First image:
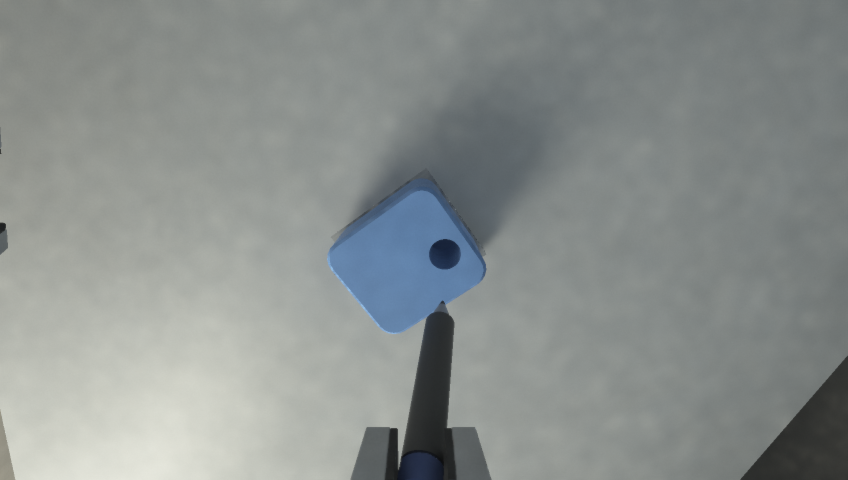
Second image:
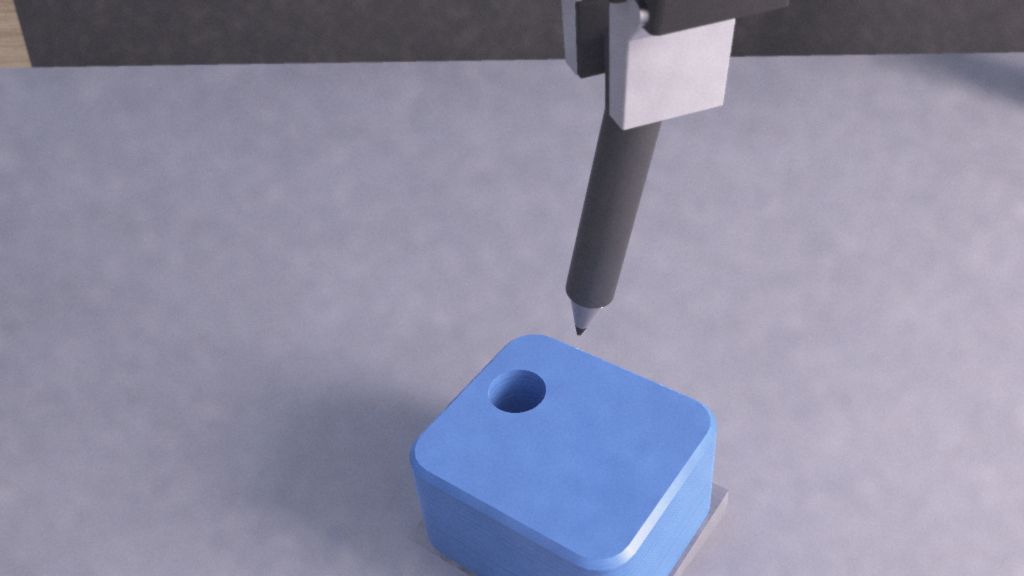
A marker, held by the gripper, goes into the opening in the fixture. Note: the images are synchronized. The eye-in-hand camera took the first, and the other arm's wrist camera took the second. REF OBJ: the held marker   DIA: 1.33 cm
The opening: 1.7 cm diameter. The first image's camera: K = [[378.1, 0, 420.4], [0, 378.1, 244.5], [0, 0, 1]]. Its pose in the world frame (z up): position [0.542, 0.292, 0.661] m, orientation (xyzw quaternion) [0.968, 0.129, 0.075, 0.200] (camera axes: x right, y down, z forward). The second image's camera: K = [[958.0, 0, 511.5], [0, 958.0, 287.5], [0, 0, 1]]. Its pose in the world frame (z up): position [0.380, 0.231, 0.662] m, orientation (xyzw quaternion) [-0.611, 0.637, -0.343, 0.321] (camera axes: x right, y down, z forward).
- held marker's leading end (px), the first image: [442, 301]
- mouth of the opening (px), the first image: [444, 254]
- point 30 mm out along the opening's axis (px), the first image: [448, 275]
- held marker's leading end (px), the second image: [579, 333]
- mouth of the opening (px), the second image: [517, 390]
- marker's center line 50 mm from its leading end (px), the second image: [612, 197]
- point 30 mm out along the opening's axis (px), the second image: [508, 315]
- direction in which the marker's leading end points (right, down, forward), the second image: [-0.12, 0.70, 0.70]
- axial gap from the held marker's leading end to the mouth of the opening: 17.0 mm
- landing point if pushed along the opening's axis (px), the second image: [581, 375]
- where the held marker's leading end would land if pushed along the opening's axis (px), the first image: [440, 288]
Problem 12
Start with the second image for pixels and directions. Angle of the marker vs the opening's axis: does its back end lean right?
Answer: yes
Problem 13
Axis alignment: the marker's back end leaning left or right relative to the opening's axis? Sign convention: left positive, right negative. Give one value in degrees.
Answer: -11
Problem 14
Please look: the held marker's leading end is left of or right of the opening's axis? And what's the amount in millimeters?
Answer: right, 19.0 mm
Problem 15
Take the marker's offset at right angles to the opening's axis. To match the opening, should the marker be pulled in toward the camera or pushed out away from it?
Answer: Pulled in
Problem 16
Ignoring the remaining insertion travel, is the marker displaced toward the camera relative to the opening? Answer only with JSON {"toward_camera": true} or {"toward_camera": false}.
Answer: {"toward_camera": false}
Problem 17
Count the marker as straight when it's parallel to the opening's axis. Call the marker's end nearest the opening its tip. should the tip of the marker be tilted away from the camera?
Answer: no
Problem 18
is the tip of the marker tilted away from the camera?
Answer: yes
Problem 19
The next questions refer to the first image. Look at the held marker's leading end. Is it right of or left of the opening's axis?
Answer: left
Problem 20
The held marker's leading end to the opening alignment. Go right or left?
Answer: right
